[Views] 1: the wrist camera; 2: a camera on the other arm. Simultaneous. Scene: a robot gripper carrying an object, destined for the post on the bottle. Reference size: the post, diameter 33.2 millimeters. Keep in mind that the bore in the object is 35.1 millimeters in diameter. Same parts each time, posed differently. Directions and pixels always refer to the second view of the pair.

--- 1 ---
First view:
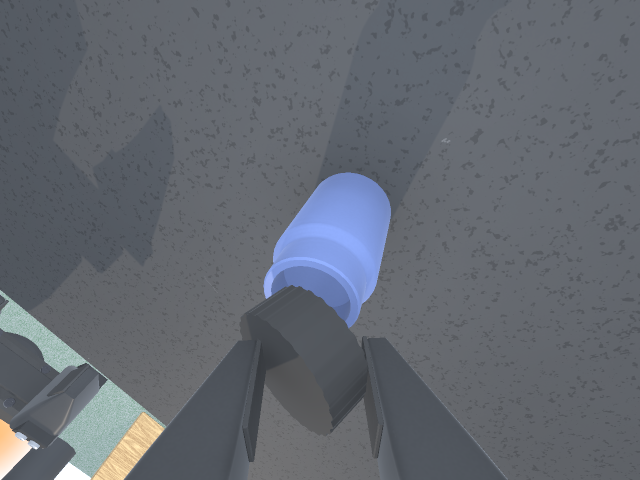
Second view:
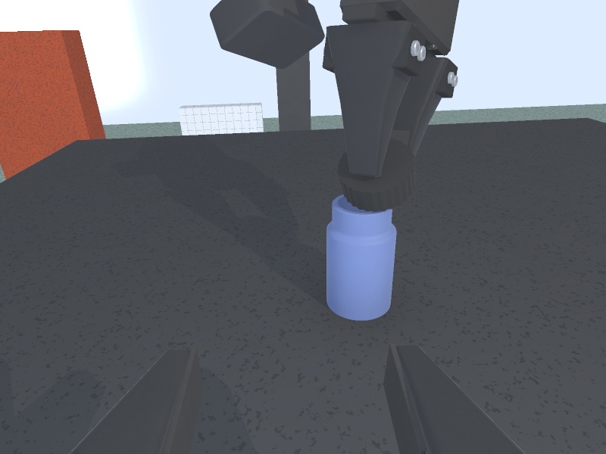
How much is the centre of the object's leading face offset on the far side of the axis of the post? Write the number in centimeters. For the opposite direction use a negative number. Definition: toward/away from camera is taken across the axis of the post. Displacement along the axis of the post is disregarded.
+0.28
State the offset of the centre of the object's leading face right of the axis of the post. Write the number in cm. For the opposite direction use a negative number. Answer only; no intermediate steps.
+0.83
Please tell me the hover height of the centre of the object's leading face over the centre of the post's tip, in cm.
1.05 cm

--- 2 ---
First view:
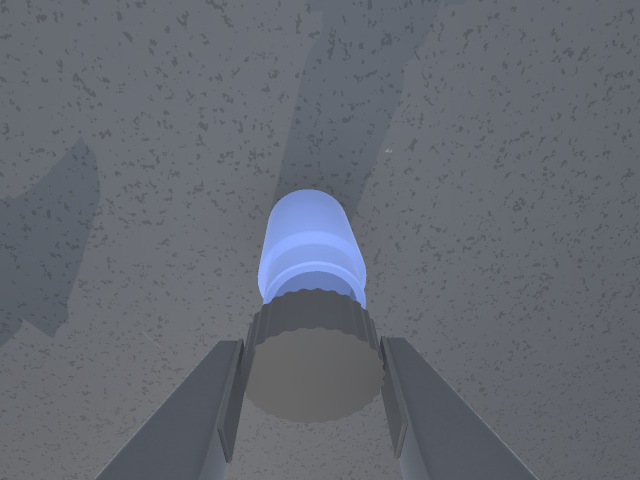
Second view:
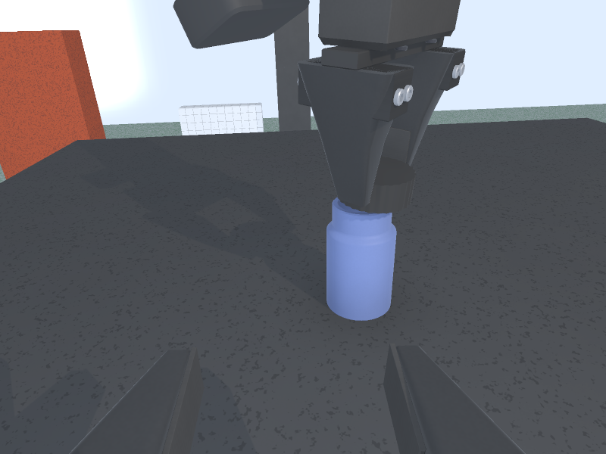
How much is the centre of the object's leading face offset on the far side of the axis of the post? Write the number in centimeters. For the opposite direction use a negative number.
-0.42
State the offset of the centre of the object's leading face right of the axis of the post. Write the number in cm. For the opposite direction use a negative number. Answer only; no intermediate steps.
+0.59
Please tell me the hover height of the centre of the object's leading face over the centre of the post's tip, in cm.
0.59 cm

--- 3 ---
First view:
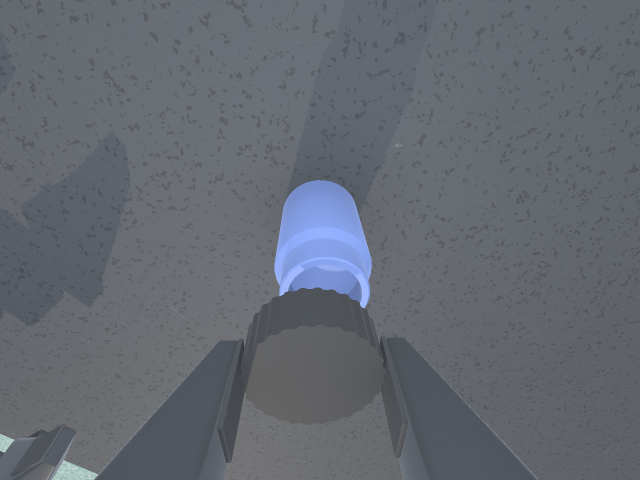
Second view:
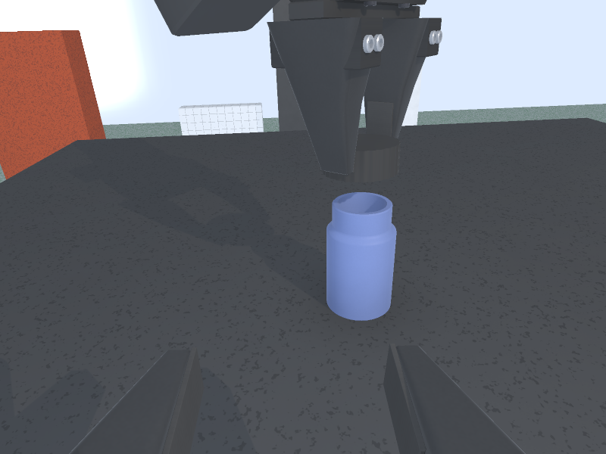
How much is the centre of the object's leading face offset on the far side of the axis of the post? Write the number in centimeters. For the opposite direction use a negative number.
-0.46
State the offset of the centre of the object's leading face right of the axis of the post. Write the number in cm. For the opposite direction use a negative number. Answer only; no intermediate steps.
-0.18
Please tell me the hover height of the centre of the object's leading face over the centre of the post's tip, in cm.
1.99 cm
